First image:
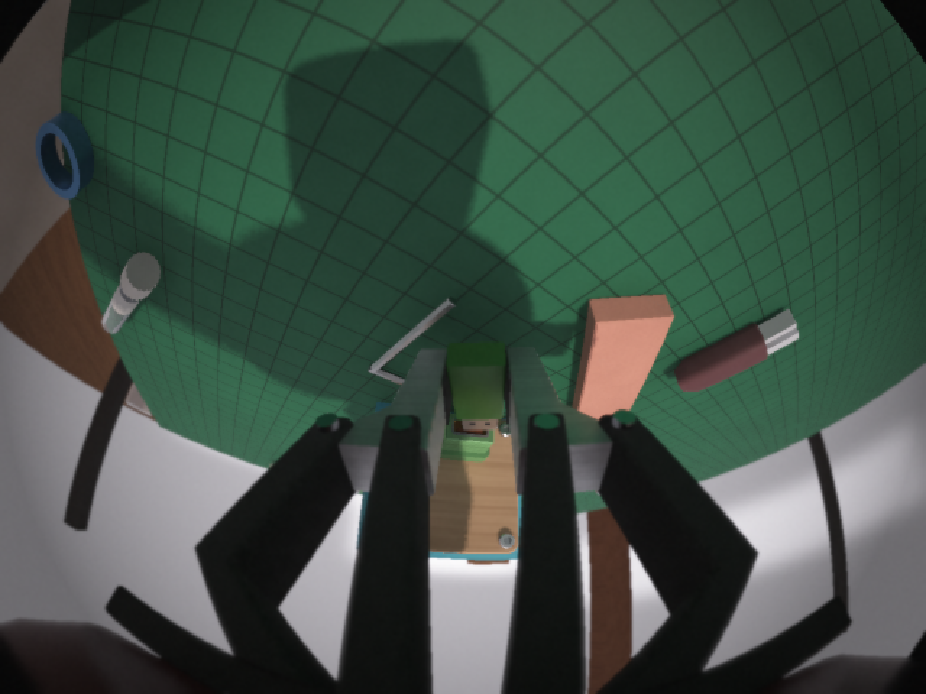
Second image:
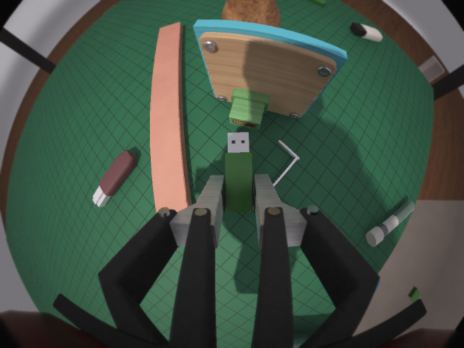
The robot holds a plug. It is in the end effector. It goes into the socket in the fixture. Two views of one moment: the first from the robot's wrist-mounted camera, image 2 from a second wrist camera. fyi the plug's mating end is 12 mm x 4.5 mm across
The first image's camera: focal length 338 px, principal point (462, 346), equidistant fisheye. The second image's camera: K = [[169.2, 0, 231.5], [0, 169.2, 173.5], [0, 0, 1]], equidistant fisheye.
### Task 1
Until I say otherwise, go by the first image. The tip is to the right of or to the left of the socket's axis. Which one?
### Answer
Right
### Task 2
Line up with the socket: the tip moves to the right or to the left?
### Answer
Left
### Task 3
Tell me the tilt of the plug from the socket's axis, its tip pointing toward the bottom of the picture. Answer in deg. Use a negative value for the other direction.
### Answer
1.1
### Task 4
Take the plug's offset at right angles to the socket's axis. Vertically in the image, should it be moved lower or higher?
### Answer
Higher
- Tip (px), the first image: (480, 424)
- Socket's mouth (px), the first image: (470, 427)
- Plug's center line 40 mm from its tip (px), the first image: (476, 362)
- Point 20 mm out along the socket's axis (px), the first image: (484, 405)
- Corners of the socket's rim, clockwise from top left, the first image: (454, 419), (486, 423), (486, 435), (453, 432)
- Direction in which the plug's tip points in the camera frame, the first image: [0.07, 0.59, 0.80]
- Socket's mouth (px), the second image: (244, 123)
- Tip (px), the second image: (238, 133)
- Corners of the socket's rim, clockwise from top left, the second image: (233, 119), (254, 124), (254, 127), (234, 123)
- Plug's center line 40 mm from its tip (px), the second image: (239, 204)
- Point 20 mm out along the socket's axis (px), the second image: (235, 155)
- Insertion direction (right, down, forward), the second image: [0.25, -0.96, 0.07]
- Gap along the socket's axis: 7.2 mm
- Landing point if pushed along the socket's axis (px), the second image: (241, 122)
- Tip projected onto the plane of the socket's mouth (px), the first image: (475, 431)
